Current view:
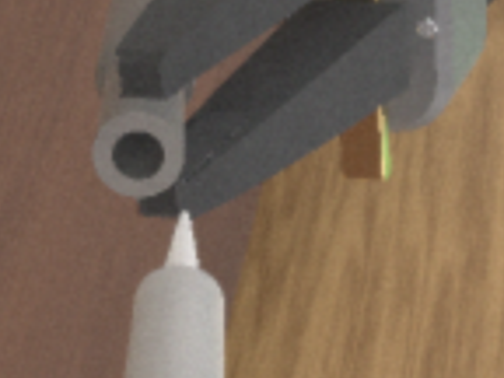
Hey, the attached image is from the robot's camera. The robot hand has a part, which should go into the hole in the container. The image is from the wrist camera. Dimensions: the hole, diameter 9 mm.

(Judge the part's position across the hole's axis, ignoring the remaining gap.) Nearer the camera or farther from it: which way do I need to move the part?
Nearer the camera.
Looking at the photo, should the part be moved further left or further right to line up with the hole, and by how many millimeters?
Further left, 8 mm
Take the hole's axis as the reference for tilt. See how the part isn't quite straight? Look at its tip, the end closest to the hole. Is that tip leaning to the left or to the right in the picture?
Right
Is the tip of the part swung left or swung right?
It's swung right.
